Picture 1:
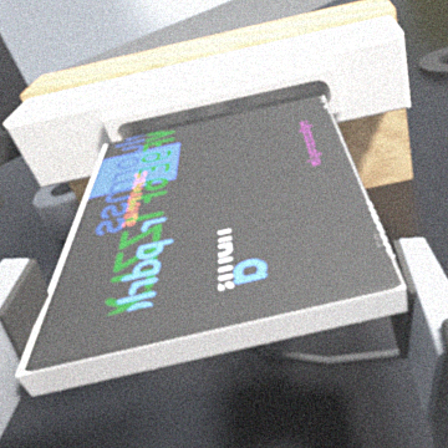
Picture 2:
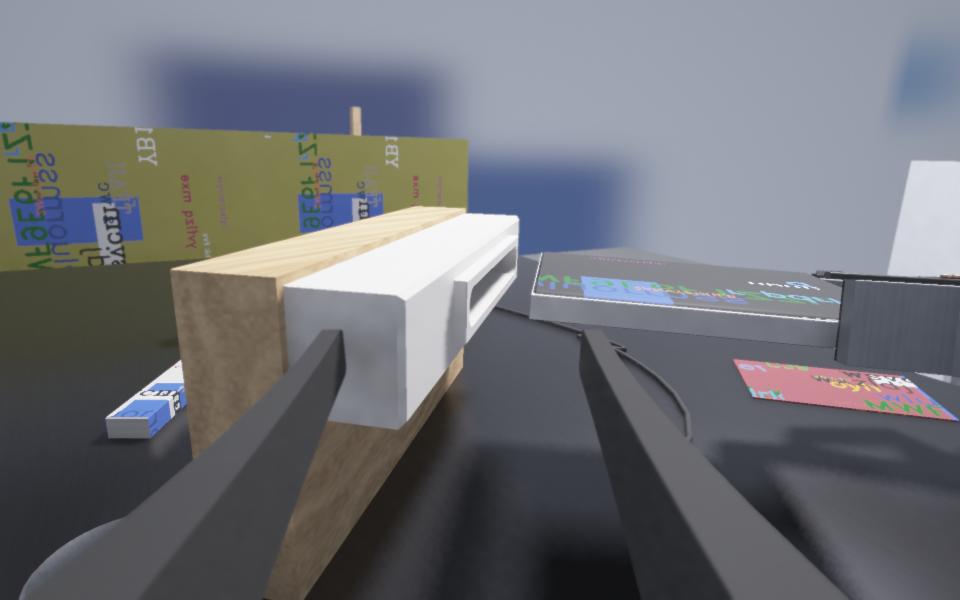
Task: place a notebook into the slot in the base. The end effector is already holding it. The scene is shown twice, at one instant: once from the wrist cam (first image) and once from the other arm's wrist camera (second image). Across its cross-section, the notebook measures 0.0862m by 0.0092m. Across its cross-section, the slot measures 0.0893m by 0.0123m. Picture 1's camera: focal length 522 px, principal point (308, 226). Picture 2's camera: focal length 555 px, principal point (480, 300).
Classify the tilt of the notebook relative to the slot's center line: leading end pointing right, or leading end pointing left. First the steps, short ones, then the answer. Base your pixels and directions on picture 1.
Leading end at (218, 128)
50 mm back along its center line: (218, 199)
If it were straight, that would be at (204, 197)
The difference has a component of 13.6 px right
At about 3.34 px/mm, that's 13.6 / 3.34 = 4.1 mm
Its tail end leans asin(4.1 / 50) = 5° that way, so its leading end points left
Answer: left

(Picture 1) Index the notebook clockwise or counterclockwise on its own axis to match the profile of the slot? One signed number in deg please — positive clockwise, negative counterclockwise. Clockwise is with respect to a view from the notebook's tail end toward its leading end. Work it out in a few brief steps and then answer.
Across its leading end, its midline runs from (110, 152) to (325, 104)
Matched to the slot, that would run from (111, 155) to (324, 101)
So it's rolled about 2° clockwise
Answer: -2

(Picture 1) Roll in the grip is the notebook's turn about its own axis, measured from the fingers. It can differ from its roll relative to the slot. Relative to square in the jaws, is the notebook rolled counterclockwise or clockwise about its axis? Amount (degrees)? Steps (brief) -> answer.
Across its leading end, its midline runs from (110, 152) to (325, 104)
Square in the fingers, that would run from (104, 137) to (326, 120)
So it's rolled about 9° counterclockwise
Answer: counterclockwise, 9°
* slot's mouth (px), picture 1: (223, 115)
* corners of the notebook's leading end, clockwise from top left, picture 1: (106, 144), (323, 95), (326, 113), (114, 160)
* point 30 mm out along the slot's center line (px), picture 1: (217, 149)
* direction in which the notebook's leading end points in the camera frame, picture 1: [-0.14, -0.58, 0.80]
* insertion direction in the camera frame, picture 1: [-0.06, -0.57, 0.82]
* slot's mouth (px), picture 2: (497, 278)
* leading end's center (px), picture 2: (536, 279)
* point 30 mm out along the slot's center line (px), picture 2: (580, 284)
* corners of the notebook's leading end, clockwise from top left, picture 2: (541, 252), (540, 269), (529, 317), (531, 293)
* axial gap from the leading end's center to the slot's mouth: 14.5 mm
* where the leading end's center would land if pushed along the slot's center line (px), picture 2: (497, 276)
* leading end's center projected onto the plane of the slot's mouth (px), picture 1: (221, 113)
